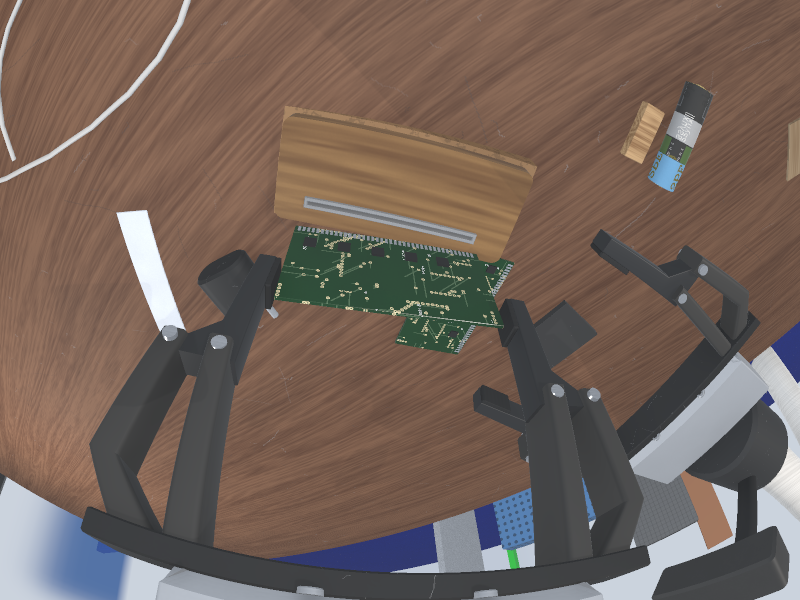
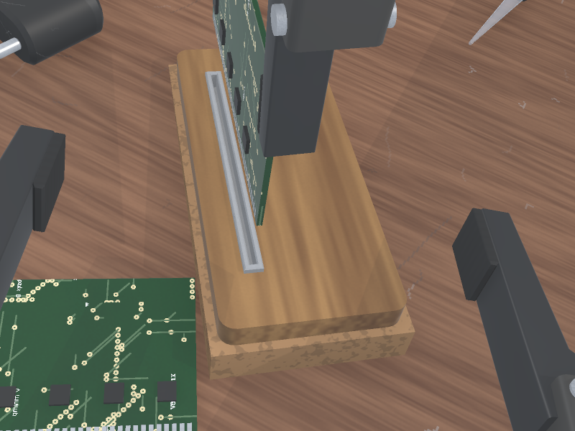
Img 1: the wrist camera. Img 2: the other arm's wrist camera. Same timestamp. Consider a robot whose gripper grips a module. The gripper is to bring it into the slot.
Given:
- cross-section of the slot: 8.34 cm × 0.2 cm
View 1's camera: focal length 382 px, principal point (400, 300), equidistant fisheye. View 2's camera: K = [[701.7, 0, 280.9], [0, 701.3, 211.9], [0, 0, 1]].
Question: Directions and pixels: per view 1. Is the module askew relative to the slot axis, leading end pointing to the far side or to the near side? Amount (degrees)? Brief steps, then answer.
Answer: If it were straight, the module would be seen about 30° from end-on
It's seen about 31° from end-on
Its tail end leans 31 - 30 = 1° to the far side, so its leading end points to the near side
=> near side, 1°
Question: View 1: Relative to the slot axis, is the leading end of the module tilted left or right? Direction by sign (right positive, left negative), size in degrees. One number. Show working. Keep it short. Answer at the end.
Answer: Leading end at (389, 240)
30 mm back along its center line: (392, 281)
If it were straight, that would be at (385, 279)
The difference has a component of 7.1 px right
At about 2.64 px/mm, that's 7.1 / 2.64 = 2.7 mm
Its tail end leans asin(2.7 / 30) = 5° that way, so its leading end points left
=> -5
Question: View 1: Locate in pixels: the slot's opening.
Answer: (390, 220)
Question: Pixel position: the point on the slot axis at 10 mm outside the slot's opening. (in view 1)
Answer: (390, 230)
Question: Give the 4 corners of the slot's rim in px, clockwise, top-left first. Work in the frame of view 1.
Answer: (310, 202), (469, 237), (468, 240), (310, 205)
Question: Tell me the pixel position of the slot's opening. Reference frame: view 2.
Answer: (231, 157)
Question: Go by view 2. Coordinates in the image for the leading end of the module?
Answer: (234, 110)
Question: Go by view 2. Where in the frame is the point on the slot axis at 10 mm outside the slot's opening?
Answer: (232, 134)
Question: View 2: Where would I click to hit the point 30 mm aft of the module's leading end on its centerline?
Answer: (241, 30)
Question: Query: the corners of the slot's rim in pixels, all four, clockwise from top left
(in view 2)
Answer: (211, 76), (217, 76), (255, 258), (248, 259)
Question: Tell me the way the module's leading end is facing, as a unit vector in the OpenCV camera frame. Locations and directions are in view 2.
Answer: [-0.11, 0.58, 0.81]
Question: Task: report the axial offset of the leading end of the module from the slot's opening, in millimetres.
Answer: 19.7 mm
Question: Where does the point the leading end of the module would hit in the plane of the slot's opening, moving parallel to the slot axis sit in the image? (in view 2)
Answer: (231, 157)
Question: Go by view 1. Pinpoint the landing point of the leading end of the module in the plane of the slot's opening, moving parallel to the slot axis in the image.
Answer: (391, 220)
